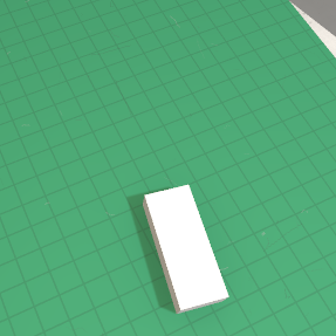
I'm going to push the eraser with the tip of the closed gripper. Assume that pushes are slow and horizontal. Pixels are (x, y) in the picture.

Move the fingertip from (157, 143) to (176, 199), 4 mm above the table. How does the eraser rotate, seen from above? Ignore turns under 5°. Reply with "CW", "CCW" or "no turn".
no turn
